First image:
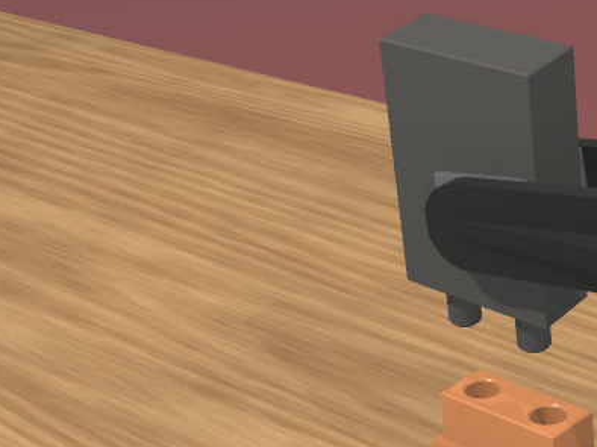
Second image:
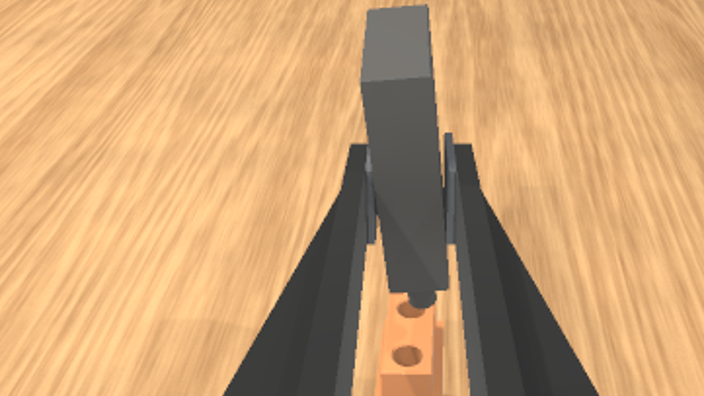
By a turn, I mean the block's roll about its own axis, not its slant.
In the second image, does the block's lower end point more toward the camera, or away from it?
Away
